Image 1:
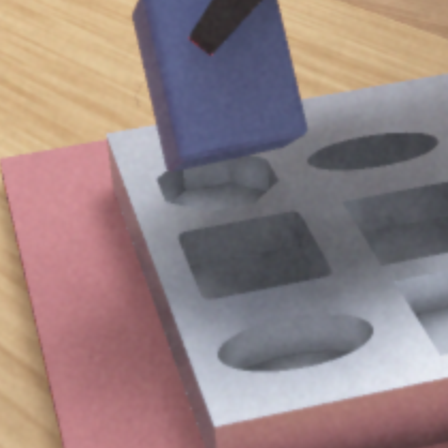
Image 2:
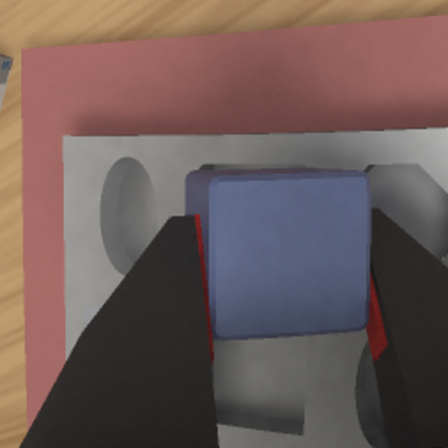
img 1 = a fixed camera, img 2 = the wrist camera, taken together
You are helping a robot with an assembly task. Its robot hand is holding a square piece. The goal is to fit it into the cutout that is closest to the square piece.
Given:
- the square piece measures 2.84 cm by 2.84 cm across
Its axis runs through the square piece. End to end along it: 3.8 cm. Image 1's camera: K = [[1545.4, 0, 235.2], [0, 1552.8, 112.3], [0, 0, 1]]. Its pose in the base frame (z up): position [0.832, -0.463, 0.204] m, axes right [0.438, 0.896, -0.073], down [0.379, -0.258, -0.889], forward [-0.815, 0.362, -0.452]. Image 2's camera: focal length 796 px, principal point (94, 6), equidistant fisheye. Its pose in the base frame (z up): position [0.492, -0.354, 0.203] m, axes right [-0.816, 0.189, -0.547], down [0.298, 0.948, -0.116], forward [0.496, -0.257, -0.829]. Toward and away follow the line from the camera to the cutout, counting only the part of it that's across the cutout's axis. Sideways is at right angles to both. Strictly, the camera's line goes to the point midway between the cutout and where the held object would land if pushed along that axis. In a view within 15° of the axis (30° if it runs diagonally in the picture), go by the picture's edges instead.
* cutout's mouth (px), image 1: (253, 253)
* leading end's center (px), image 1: (236, 154)
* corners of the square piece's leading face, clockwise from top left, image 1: (170, 172), (184, 161), (305, 134), (283, 147)
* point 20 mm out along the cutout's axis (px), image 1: (246, 173)
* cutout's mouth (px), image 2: (252, 222)
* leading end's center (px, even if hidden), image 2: (250, 234)
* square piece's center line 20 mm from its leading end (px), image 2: (270, 245)
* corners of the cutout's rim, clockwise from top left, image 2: (197, 163), (308, 163), (308, 283), (198, 276)
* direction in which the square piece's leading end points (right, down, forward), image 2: [0.00, 0.18, 0.98]
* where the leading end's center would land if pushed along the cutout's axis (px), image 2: (283, 222)
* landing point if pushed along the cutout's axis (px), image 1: (242, 235)

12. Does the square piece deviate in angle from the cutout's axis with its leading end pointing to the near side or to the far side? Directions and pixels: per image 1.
near side

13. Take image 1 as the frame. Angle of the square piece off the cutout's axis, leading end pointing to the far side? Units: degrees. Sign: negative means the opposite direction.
-32.3

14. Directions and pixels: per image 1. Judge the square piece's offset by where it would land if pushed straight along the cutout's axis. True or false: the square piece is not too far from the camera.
False

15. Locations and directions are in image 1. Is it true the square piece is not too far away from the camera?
No
